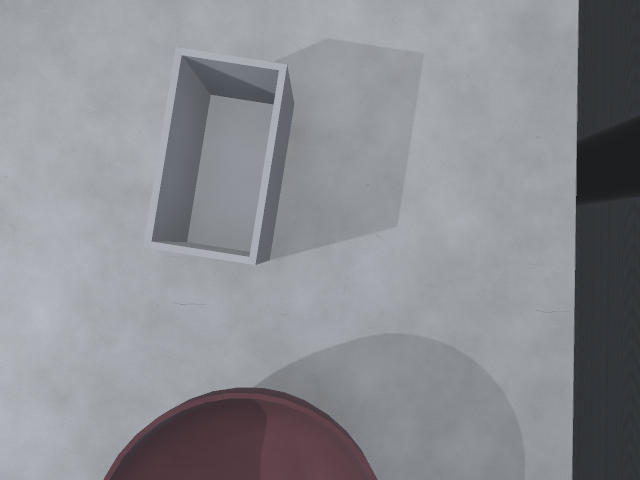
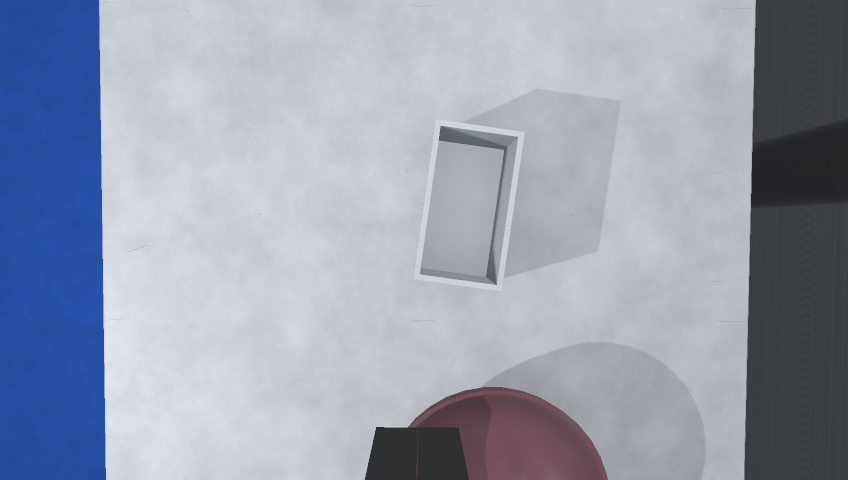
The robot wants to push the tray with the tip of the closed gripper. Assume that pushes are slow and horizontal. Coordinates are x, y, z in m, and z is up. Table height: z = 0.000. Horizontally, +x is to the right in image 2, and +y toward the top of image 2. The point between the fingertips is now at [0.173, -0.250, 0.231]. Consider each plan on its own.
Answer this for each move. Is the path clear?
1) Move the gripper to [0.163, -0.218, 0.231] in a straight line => Yes
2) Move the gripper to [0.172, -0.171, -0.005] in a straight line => No
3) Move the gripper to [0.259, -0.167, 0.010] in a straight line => No
